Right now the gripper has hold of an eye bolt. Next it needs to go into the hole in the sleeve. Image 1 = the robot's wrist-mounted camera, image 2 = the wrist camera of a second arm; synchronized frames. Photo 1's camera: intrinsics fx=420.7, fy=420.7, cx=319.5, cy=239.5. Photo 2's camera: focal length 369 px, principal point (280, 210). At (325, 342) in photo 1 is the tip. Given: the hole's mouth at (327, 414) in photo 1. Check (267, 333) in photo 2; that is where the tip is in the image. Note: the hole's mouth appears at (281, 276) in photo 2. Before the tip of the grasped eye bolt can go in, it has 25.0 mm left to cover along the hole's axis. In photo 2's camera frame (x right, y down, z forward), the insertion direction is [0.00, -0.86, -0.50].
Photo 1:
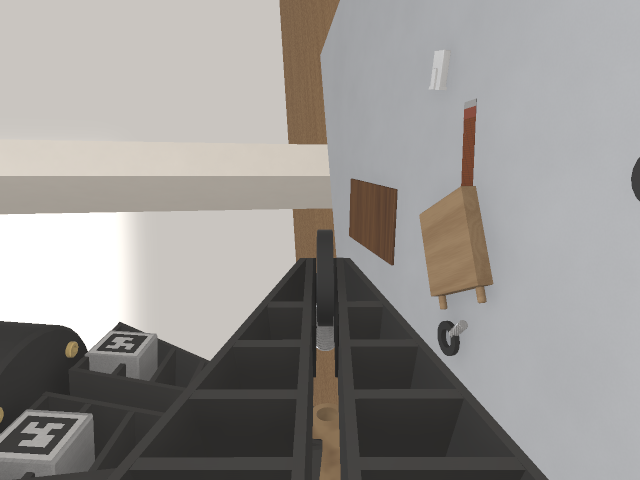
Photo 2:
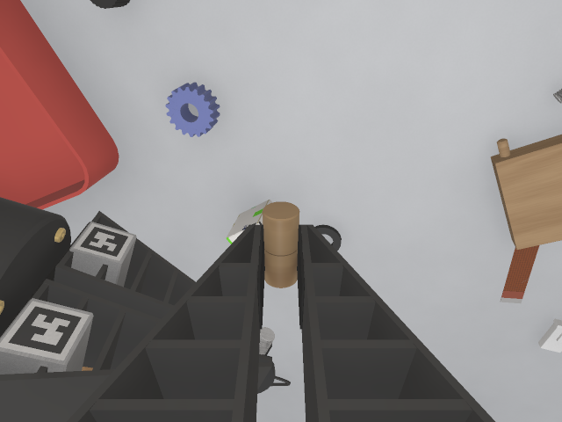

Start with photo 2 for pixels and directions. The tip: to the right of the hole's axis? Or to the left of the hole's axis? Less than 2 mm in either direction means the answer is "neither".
Left

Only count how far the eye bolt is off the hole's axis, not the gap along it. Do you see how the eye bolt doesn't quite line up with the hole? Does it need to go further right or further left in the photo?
It needs to go further right.

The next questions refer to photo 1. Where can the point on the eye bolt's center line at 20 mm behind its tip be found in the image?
(325, 286)

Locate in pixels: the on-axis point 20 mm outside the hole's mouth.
(326, 351)

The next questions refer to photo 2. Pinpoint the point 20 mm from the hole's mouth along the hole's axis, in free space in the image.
(281, 322)

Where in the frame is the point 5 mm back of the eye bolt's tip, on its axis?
(262, 342)

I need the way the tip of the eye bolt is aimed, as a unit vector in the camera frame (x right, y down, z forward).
[0.38, -0.80, -0.46]

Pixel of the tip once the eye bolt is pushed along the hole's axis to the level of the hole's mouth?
(265, 277)

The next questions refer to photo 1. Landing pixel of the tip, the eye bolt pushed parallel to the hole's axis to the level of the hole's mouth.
(326, 424)
